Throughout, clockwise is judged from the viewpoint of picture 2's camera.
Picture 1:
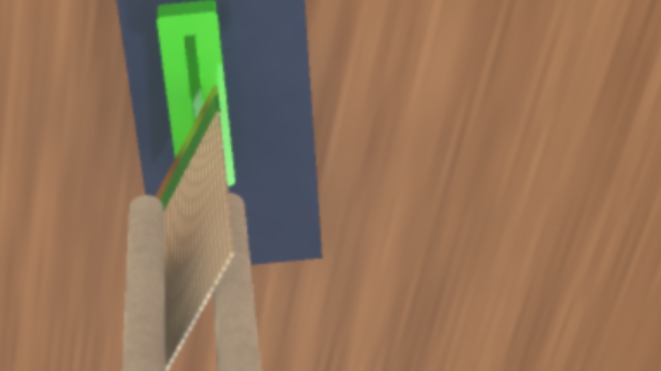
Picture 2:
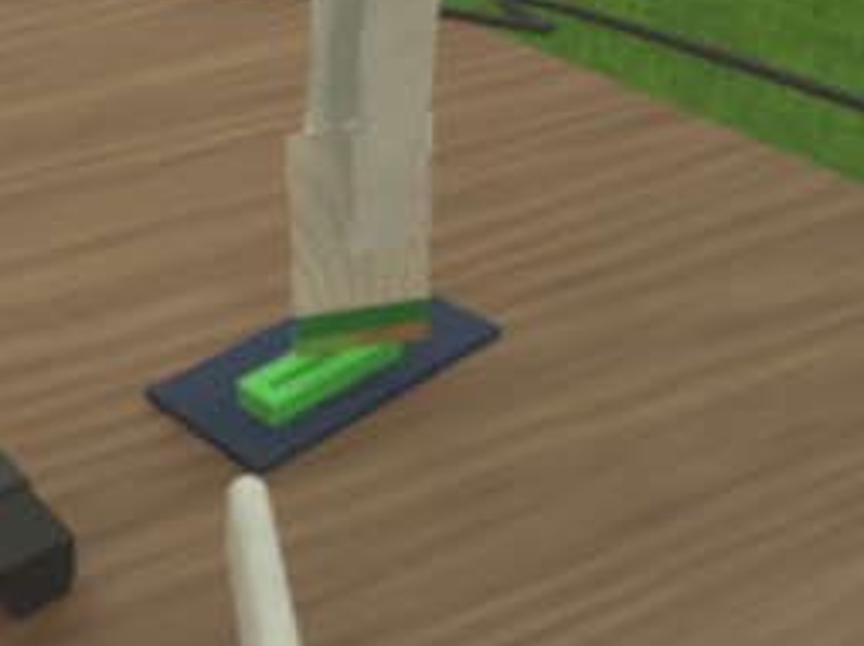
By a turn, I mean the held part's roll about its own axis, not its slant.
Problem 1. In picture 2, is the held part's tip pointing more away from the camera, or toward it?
away
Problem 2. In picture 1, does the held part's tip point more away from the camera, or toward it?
away
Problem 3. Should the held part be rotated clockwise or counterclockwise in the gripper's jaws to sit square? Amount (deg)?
counterclockwise, 26°
